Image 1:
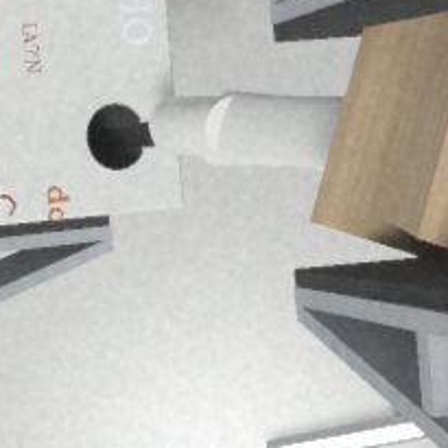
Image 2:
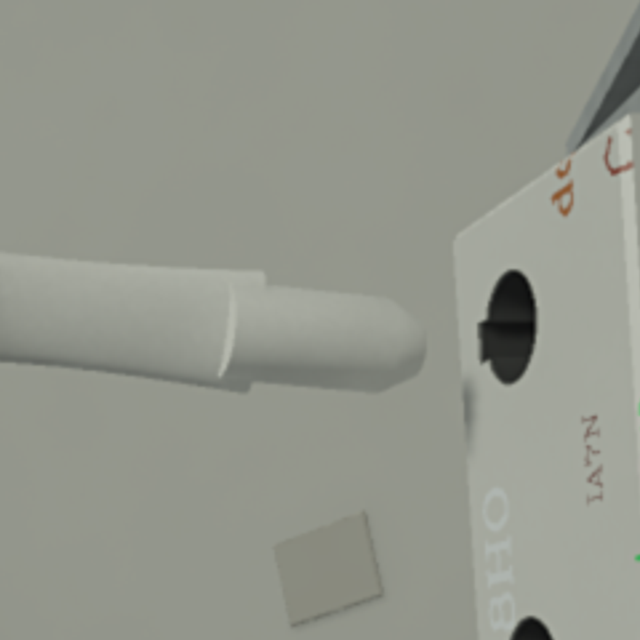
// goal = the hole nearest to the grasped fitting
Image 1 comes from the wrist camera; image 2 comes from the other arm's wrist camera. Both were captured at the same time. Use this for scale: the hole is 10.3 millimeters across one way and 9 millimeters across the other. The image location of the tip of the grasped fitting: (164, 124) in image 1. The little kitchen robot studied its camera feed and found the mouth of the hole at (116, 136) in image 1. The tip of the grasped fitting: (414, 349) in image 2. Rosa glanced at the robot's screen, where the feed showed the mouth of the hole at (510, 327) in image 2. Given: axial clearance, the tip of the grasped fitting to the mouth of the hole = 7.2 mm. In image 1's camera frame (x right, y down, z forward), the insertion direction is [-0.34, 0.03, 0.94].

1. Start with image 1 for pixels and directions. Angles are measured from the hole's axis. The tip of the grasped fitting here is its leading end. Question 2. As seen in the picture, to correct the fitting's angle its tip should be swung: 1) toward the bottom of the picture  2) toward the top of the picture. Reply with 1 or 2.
1
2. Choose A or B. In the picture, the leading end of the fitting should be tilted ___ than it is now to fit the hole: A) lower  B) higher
A
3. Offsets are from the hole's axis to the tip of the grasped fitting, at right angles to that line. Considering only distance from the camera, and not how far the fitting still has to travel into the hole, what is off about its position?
It is too far from the camera
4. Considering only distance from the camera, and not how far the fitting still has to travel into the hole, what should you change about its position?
Move it closer to the camera
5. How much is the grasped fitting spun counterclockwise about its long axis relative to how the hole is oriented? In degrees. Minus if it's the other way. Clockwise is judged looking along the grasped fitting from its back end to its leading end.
-20.2
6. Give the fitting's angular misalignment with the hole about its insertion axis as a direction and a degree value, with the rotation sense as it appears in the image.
clockwise 20.2 deg
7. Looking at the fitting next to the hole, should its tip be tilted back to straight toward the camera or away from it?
Its tip should be tilted back toward the camera.
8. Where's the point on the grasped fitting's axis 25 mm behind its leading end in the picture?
(267, 129)
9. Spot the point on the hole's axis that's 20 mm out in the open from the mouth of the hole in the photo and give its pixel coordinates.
(192, 126)
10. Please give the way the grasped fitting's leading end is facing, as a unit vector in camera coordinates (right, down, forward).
[-0.31, -0.06, 0.95]
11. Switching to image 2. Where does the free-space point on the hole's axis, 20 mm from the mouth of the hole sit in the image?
(285, 329)
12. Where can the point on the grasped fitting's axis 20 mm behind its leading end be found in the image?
(191, 327)
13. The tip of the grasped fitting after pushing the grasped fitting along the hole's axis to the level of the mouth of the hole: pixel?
(491, 348)
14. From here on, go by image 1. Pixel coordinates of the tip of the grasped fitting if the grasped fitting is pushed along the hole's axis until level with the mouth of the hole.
(138, 128)
